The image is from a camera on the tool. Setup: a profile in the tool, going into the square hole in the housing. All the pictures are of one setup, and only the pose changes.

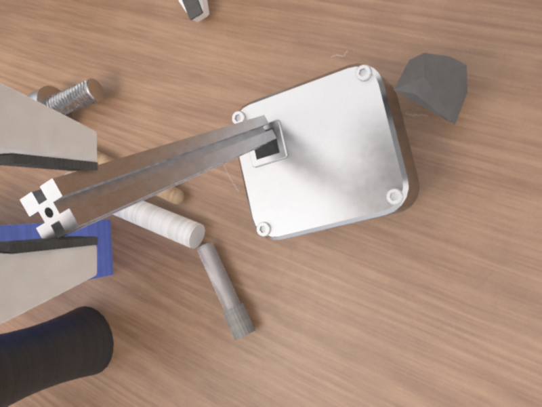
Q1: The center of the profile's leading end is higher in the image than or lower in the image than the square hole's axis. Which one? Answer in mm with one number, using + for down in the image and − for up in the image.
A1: -3.8

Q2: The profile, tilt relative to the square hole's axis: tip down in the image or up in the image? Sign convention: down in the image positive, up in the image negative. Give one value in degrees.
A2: -13.1

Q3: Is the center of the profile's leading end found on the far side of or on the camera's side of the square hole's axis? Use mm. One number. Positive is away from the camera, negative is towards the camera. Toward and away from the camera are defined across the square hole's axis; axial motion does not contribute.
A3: 1.9

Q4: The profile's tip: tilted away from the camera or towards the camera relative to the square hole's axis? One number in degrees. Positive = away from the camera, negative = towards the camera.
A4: 7.8

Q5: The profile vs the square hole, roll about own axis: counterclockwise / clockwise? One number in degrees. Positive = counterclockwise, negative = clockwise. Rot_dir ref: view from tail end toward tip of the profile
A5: 9.5

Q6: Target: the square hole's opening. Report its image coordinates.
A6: (265, 143)

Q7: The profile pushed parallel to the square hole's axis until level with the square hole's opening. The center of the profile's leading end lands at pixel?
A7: (263, 133)

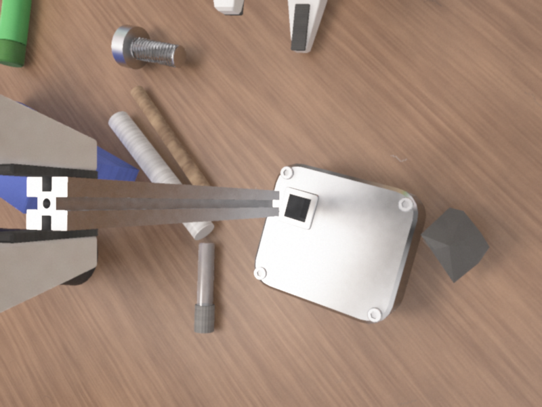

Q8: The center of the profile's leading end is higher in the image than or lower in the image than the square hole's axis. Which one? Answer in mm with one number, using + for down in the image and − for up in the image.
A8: -0.6

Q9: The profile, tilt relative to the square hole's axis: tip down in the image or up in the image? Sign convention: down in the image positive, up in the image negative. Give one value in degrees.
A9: -2.3

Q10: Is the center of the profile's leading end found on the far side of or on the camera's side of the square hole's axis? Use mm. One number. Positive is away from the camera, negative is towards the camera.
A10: 3.9

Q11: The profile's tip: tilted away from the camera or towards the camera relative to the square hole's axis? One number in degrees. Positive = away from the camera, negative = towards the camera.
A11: 2.3

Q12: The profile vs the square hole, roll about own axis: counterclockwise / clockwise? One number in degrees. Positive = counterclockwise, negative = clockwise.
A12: 14.4

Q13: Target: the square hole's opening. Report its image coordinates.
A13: (297, 208)

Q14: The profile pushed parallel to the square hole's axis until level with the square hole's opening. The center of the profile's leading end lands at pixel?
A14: (288, 205)

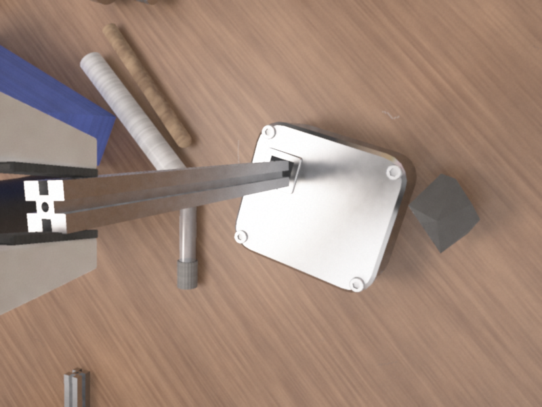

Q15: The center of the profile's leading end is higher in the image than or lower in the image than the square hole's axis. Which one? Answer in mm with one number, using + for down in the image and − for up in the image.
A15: 1.1

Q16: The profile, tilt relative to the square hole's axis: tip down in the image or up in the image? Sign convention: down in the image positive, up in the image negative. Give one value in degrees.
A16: 0.0

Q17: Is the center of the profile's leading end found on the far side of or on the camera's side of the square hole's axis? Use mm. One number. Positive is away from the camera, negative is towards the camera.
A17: -2.0

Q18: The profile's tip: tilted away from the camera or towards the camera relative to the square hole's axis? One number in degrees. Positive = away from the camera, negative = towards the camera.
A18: 0.0

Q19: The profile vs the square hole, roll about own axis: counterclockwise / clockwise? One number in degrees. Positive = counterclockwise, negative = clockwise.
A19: 19.2

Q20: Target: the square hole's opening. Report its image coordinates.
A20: (279, 170)

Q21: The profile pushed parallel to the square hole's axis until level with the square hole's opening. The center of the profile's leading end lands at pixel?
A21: (284, 172)

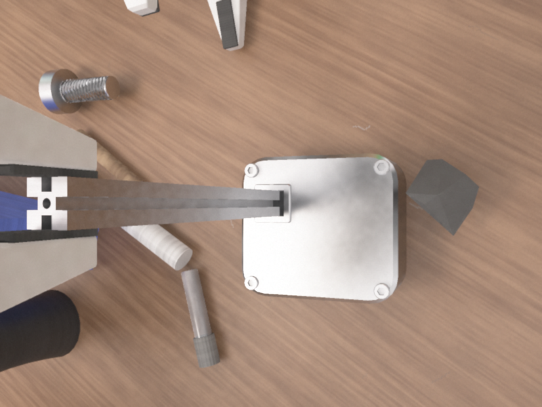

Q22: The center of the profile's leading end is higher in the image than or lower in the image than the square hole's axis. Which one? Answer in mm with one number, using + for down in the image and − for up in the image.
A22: 0.0

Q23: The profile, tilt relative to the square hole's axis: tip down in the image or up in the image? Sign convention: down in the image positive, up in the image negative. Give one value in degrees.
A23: 0.0

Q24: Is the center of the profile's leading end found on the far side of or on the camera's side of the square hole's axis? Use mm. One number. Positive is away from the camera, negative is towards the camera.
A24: 0.0

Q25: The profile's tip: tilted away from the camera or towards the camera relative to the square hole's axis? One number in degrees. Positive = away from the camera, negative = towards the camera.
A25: 0.0

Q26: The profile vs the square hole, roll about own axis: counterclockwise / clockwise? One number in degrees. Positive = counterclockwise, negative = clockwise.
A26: 0.0

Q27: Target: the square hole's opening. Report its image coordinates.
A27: (271, 203)

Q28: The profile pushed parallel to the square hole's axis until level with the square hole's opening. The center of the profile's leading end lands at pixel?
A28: (271, 203)

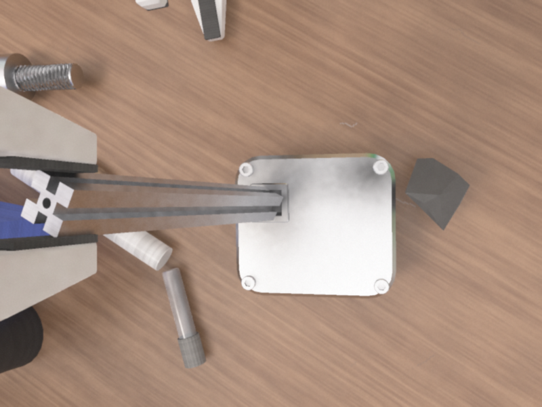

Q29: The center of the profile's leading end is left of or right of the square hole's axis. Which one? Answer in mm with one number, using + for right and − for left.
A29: 0.0

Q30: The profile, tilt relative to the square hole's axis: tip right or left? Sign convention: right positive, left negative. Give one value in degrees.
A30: 10.8

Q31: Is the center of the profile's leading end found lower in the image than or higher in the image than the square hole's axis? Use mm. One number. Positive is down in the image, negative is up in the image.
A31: 0.0

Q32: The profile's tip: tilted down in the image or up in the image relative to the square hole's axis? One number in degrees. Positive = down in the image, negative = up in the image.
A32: 3.1

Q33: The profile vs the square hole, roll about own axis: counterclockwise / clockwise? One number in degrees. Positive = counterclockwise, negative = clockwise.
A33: -24.8

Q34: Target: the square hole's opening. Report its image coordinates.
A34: (268, 203)

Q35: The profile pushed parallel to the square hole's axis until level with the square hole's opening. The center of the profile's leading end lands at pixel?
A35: (268, 203)
